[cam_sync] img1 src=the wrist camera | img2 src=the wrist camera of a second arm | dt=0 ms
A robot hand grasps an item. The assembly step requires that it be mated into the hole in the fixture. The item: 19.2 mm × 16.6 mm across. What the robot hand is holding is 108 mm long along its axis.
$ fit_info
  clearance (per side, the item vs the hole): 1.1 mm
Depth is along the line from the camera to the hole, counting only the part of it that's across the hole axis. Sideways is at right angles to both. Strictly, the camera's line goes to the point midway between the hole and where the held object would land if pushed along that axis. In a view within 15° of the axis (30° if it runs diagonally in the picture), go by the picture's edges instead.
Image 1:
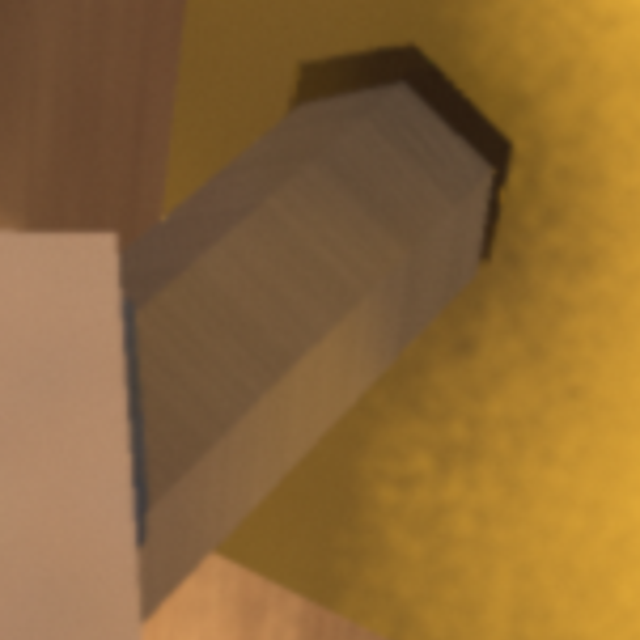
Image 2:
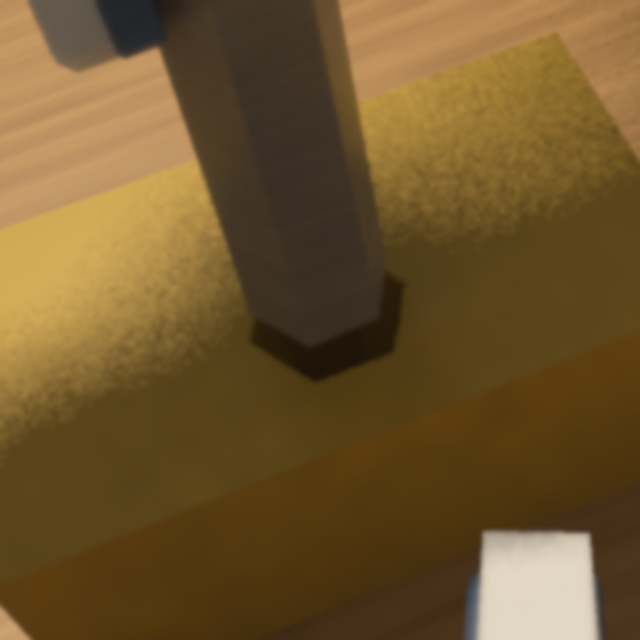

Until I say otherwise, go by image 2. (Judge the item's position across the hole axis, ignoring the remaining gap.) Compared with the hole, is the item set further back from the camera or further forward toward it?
Further back

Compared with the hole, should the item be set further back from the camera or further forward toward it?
Further forward

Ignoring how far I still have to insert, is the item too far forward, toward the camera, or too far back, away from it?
It's too far back.

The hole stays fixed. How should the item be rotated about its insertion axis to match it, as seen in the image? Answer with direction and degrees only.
clockwise 2 degrees
